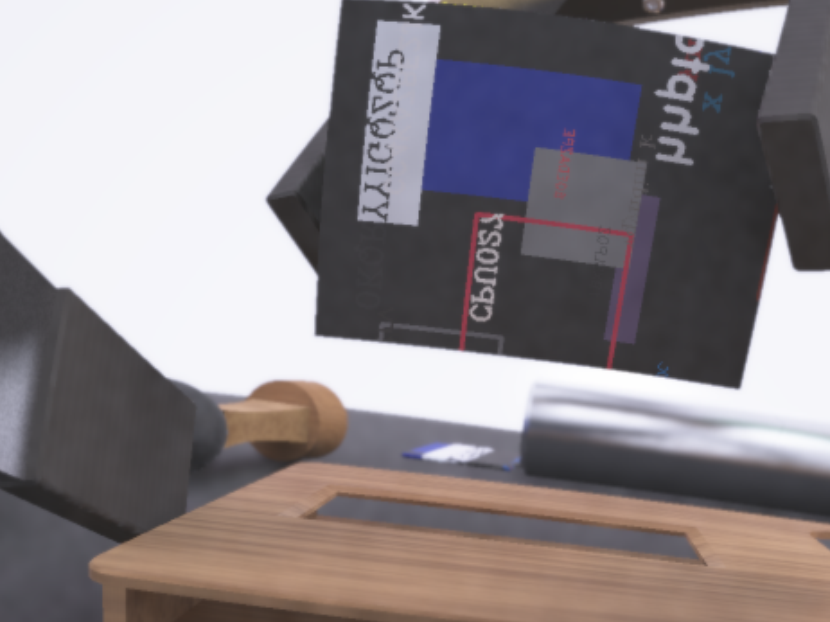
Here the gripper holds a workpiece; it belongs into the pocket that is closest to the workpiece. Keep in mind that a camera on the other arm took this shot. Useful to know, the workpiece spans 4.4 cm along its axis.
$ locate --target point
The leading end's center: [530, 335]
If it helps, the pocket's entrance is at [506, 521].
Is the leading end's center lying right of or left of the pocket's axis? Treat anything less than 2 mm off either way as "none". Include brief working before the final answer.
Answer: Leading end at [530, 335], pocket at [506, 521]
Gap along the axis ≈ 28.6 mm
Pushed straight in, it lands at [508, 531]
Its miss has a component of 3.0 px right
Scale that way ≈ 6.65 px/mm
Offset = 3.0 / 6.65 = 0.5 mm
=> none

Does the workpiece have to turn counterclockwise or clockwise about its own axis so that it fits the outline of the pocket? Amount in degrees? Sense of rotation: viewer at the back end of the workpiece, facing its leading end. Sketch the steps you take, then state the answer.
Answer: Across its leading end, its midline runs from [333, 313] to [726, 363]
Matched to the pocket, that would run from [335, 311] to [727, 366]
So it's rolled about 2° counterclockwise
=> 2° clockwise

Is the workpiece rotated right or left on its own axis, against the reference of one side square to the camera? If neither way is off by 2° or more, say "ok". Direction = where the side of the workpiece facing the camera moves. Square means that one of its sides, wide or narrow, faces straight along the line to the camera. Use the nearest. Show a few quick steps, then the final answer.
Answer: Across its leading end, its midline runs from [333, 313] to [726, 363]
Square to the camera, that would run from [334, 313] to [726, 364]
So it's rolled about 0°
=> ok

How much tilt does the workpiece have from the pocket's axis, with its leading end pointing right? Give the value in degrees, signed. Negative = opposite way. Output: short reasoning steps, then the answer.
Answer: Leading end at [530, 335]
30 mm back along its center line: [560, 126]
If it were straight, that would be at [556, 131]
The difference has a component of 2.9 px right
At about 7.26 px/mm, that's 2.9 / 7.26 = 0.4 mm
Its back end leans asin(0.4 / 30) = 1° that way, so its leading end points left
=> -1

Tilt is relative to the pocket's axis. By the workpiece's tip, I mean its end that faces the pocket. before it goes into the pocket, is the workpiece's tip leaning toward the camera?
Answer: no

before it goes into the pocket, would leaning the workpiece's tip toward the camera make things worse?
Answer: no

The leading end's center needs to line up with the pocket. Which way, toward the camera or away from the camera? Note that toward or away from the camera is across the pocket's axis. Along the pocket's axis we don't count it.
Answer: away

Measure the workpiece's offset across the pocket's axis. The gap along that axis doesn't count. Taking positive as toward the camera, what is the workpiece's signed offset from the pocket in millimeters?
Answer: +7.7 mm

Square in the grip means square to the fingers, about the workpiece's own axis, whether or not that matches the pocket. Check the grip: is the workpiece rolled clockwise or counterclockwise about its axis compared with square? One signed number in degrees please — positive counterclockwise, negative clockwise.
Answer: 26

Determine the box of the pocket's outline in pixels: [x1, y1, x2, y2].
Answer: [293, 487, 710, 563]

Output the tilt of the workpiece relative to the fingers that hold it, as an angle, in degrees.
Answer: 57

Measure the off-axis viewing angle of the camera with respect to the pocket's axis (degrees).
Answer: 79
